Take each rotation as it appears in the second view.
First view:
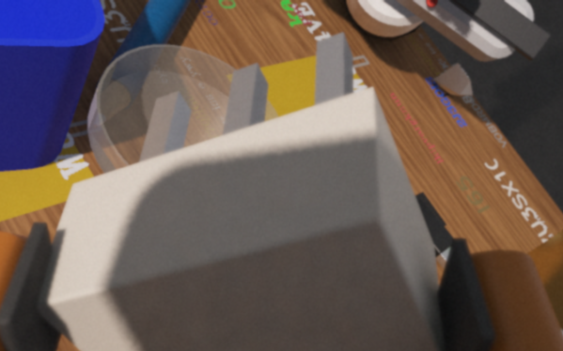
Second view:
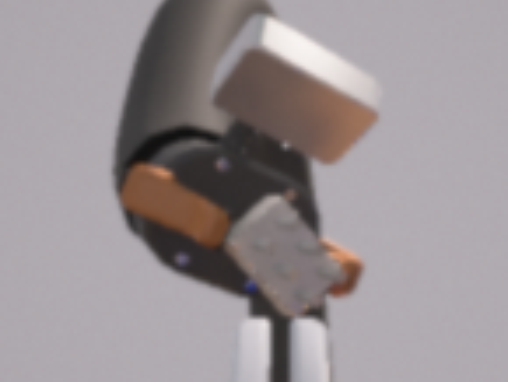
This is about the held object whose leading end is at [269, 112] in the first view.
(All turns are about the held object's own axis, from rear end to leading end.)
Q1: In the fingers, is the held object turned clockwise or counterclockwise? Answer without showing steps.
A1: clockwise
